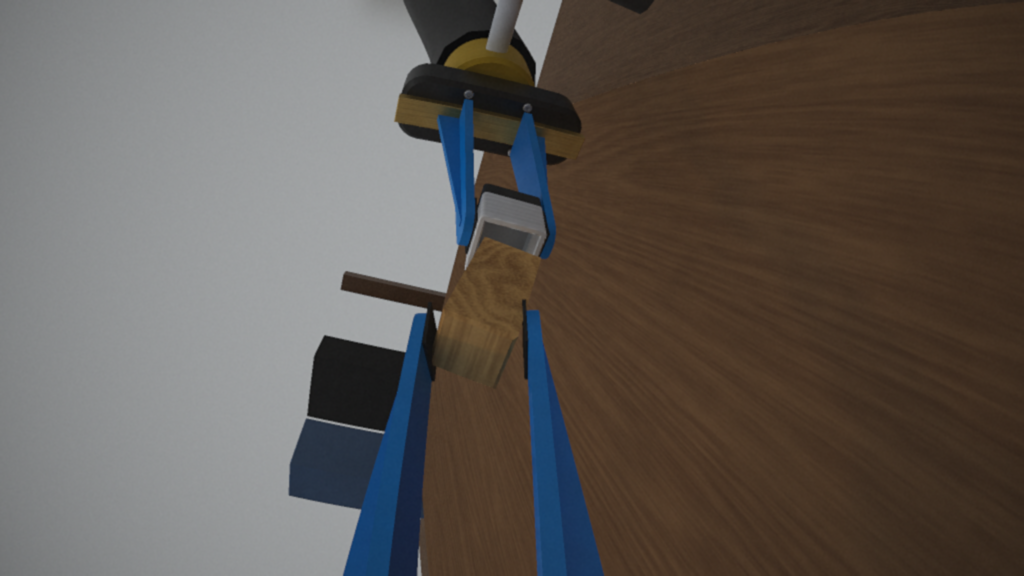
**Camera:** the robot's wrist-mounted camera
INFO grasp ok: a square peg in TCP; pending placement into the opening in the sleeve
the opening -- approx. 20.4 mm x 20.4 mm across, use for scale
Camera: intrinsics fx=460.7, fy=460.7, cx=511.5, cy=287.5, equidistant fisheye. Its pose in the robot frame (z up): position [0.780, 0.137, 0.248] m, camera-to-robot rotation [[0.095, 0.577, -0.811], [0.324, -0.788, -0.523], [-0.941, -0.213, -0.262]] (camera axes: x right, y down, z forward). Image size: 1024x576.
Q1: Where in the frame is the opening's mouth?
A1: (504, 252)
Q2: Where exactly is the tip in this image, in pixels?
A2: (504, 270)
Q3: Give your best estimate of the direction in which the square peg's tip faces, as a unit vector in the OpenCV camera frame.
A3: [0.19, -0.50, 0.85]
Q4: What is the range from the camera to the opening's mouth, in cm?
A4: 17.0 cm
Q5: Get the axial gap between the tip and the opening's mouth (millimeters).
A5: 12.2
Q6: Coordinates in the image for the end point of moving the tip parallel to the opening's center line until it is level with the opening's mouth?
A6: (504, 252)
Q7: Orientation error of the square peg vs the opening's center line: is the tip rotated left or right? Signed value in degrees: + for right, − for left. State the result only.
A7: 11.4
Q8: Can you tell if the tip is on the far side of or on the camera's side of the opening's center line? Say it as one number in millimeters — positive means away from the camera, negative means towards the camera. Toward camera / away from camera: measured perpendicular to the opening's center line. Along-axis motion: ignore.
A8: 0.0
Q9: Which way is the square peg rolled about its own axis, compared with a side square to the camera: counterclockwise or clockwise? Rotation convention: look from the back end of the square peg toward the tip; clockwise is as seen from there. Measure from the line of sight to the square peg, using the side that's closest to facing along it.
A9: Counterclockwise
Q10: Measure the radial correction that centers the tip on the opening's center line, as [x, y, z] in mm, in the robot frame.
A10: [0.0, 0.0, 0.0]
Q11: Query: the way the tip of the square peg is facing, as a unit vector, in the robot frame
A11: [-0.96, 0.01, -0.29]
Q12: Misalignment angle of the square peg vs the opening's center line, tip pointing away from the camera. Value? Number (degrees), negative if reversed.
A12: 3.2
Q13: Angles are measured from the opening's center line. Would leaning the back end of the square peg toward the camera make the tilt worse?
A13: Yes
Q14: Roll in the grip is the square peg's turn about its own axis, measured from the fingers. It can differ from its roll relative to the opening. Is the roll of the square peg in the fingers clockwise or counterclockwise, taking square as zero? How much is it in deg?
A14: 19.3 degrees clockwise
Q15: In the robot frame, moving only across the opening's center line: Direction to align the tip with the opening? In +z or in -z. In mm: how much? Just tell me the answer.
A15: 0.0 mm
